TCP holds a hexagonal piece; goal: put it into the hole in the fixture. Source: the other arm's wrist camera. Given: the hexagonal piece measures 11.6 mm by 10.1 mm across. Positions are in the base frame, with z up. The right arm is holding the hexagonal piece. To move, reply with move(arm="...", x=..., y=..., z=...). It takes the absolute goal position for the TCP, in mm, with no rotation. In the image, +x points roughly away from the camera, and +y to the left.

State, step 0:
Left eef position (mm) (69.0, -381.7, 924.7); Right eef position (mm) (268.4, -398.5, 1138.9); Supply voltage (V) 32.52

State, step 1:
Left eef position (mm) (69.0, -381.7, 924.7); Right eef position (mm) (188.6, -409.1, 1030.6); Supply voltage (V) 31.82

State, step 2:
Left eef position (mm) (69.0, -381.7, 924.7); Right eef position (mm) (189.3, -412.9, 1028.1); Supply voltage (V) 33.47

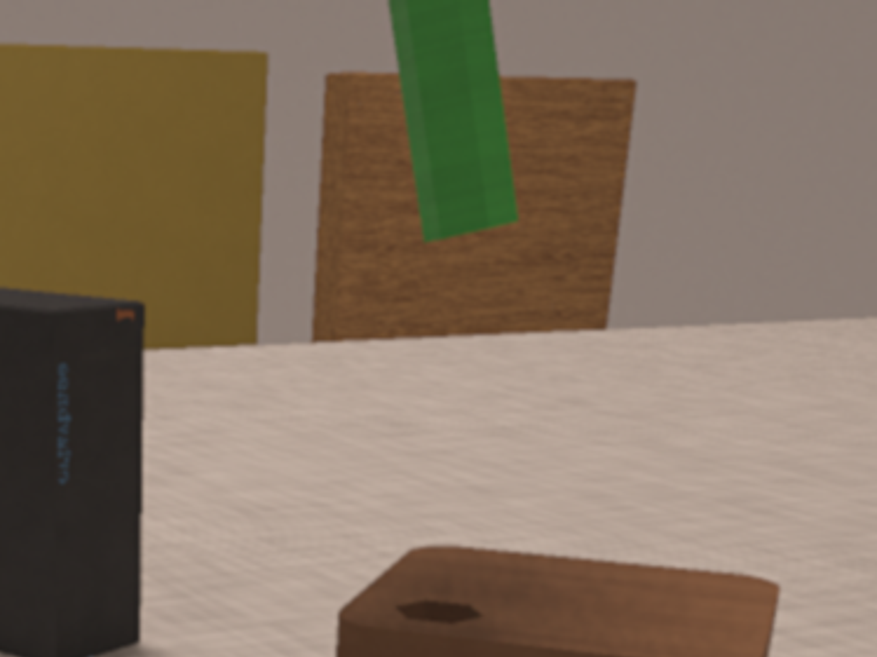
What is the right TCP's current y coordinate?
-412.9 mm
